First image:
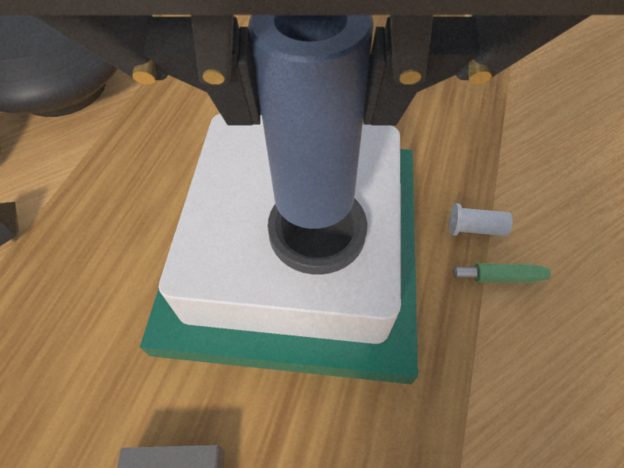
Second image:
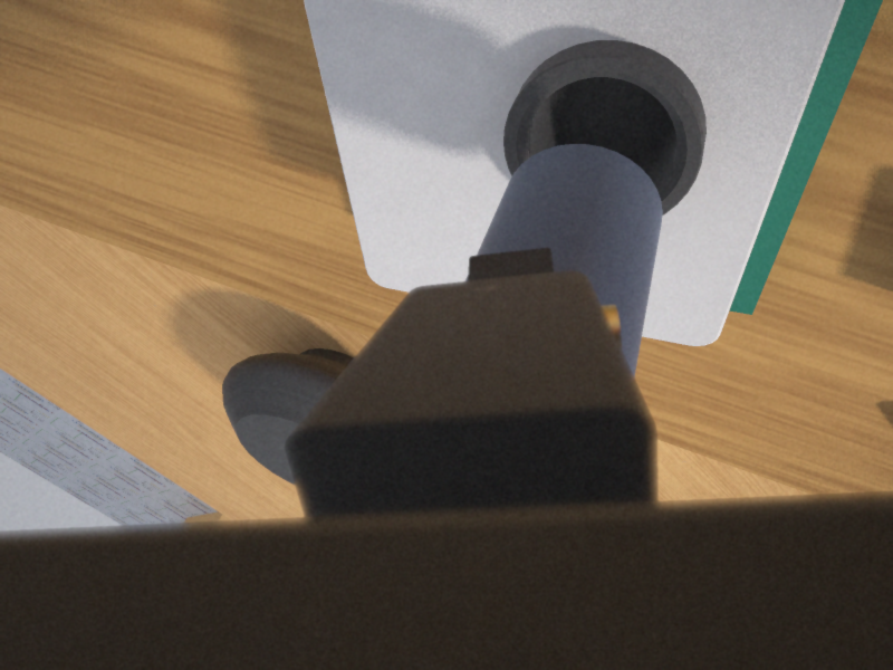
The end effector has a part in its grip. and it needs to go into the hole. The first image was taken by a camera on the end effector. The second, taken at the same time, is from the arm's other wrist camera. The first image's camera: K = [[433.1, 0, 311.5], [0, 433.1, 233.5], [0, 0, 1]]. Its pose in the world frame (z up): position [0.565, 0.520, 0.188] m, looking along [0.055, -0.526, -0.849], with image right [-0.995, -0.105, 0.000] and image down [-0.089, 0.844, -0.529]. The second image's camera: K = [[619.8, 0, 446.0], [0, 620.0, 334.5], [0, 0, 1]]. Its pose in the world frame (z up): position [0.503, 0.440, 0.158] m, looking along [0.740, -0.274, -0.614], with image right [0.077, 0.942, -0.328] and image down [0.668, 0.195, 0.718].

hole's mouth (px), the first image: x=317, y=222
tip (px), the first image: x=314, y=194
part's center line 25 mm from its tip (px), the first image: x=313, y=145
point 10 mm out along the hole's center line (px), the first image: x=317, y=207
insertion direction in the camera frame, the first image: [0.00, 0.53, 0.85]
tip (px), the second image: x=580, y=213
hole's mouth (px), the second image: x=597, y=153
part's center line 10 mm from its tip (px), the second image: x=569, y=249
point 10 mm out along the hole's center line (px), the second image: x=588, y=182
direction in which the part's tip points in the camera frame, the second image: [0.32, -0.73, 0.60]
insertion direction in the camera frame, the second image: [0.33, -0.72, 0.61]
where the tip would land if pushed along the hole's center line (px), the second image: x=597, y=159
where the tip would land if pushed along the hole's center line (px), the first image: x=314, y=222
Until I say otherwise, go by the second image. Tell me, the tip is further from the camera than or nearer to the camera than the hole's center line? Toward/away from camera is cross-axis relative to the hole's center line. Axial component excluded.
further
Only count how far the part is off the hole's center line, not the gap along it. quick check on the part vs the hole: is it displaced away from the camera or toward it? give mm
away from the camera, 1 mm
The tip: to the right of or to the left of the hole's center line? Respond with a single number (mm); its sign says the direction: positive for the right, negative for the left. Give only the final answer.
0
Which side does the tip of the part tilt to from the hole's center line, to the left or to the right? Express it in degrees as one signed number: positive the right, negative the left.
-0.6
